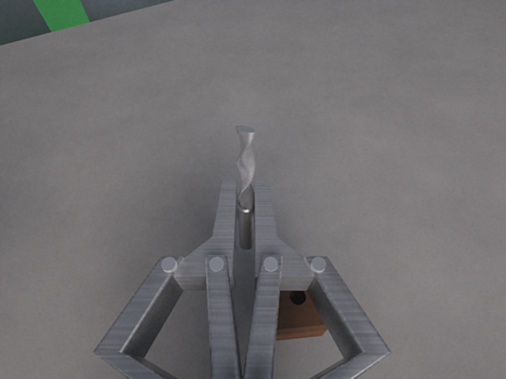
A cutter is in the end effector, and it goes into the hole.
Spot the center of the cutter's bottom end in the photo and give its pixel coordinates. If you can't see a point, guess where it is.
(246, 244)
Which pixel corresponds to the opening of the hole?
(297, 296)
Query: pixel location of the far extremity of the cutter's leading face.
(247, 239)
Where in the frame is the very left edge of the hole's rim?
(289, 296)
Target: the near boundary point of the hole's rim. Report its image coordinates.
(298, 305)
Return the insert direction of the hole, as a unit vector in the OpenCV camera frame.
[0.04, 0.59, 0.81]
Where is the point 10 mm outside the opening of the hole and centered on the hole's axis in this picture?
(299, 289)
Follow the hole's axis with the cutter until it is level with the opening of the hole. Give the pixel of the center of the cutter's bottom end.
(247, 251)
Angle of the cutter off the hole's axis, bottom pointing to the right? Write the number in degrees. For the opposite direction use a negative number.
-2
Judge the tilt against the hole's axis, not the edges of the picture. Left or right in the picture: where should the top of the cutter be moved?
Left
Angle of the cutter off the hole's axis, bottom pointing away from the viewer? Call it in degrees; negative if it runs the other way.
-7
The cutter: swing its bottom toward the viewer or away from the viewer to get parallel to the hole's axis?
away
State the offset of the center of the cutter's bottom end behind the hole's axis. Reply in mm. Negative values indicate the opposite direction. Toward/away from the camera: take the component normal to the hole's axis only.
21
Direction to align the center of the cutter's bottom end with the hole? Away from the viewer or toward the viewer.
toward
